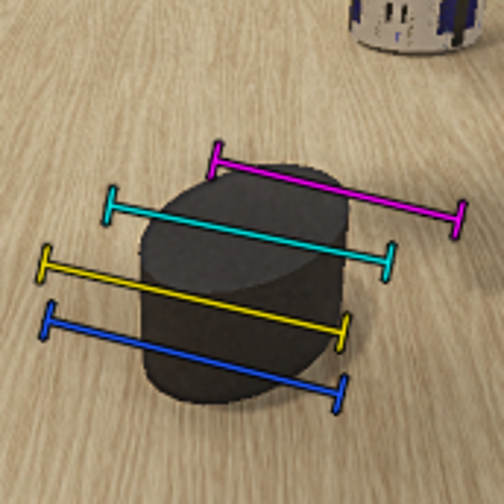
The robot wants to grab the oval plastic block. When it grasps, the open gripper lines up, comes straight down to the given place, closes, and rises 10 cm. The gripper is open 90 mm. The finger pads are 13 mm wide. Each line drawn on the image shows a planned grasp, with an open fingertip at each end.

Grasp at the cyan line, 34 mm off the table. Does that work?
Yes.
